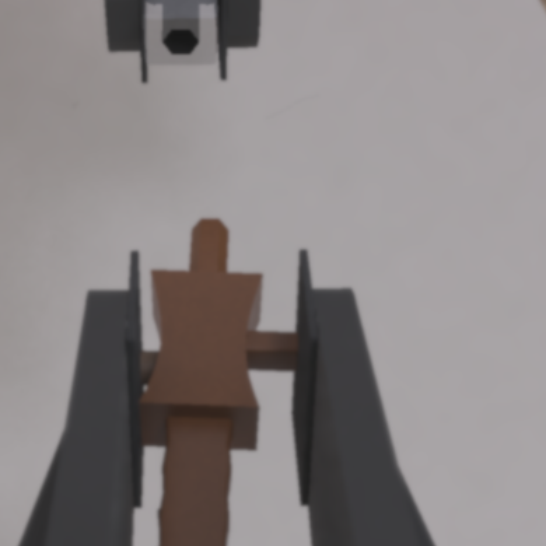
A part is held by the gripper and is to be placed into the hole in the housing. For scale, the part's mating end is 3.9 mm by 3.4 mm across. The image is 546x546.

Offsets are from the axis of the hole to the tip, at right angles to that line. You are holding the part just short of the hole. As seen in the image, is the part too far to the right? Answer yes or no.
Yes
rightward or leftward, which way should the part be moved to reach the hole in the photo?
leftward
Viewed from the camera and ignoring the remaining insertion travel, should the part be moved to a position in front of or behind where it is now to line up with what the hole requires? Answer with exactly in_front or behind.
in_front
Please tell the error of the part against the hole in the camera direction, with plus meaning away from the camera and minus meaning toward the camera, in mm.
+1.0 mm
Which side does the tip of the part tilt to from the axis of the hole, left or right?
Right
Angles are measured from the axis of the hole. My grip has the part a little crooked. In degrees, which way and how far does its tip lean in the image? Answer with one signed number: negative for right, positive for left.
-3.3°
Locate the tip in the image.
(210, 228)
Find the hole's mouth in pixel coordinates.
(180, 42)
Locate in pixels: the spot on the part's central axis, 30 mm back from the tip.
(196, 479)
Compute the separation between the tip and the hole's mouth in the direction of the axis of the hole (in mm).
26.9 mm
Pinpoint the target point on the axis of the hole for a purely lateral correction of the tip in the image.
(181, 222)
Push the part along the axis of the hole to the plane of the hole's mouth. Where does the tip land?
(207, 48)
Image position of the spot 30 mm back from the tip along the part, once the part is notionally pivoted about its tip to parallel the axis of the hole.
(215, 479)
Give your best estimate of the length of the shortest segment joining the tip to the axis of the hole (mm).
3.2 mm
